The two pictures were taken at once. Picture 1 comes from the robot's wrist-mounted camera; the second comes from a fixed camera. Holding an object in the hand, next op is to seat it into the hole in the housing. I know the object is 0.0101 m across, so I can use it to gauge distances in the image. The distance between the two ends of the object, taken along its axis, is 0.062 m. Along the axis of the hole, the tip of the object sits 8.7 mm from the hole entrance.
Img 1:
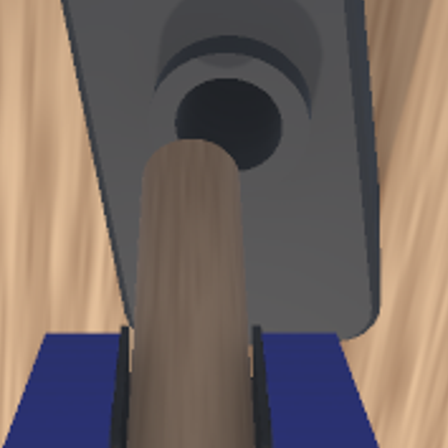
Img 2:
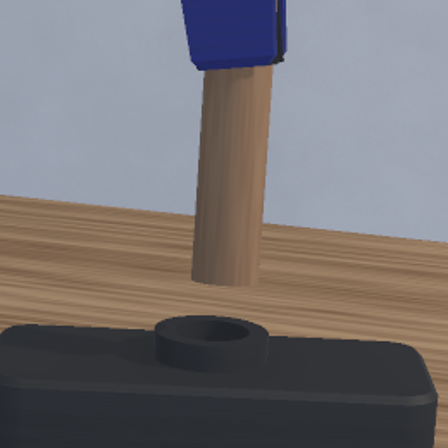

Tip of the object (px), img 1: [190, 181]
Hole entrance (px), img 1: [228, 125]
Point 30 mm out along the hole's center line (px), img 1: [199, 290]
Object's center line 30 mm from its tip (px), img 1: [190, 366]
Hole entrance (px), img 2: [211, 330]
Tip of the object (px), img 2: [224, 281]
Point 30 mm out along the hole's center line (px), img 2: [222, 136]
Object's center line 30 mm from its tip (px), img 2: [237, 80]
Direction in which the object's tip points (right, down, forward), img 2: [-0.08, 0.98, 0.17]
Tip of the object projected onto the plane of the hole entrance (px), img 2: [221, 337]
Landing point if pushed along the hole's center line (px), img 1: [199, 139]
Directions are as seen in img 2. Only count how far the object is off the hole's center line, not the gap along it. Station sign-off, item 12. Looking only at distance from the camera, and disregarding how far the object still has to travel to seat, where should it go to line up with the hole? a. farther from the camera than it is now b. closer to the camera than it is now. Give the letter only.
a
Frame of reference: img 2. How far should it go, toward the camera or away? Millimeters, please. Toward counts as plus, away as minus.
-3.3 mm
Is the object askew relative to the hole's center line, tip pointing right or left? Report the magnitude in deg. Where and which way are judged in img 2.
0°
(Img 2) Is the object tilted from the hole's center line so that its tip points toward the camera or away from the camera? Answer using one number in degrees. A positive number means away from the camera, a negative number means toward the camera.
-6
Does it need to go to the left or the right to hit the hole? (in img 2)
left
